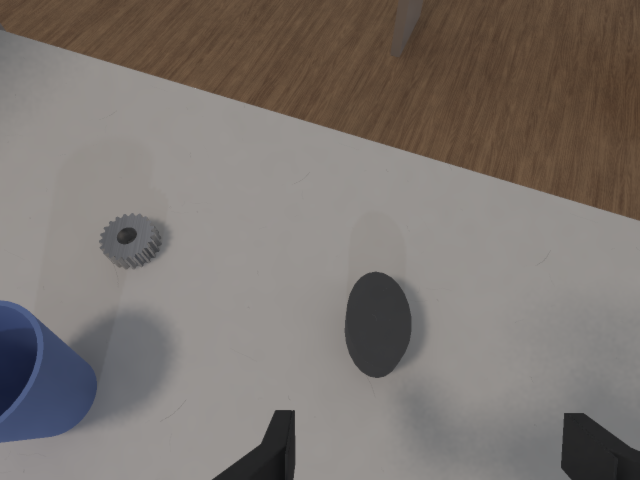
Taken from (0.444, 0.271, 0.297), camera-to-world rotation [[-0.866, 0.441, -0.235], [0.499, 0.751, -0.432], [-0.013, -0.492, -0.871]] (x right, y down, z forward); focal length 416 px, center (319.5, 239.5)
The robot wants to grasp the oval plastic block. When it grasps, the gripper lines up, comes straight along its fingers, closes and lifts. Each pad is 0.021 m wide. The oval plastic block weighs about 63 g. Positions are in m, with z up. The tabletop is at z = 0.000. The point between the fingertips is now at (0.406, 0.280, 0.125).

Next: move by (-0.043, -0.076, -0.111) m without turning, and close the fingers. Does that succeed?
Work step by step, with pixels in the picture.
Open fingertips: (307, 313) and (447, 314)
Their height above the table: 0.014 m
Way in: clear.
The fingers overlap it by 0.029 m from their tips.
Width at the pads: 0.042 m
Once gripped, the pads press on it head-on.
Weight: about 63 g
Center of mass: (376, 324)
The pads can hold that.
Answer: Yes

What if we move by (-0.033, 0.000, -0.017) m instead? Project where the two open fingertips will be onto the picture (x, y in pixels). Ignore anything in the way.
(364, 398) and (598, 400)

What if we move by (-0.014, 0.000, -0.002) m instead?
(326, 418) and (585, 421)
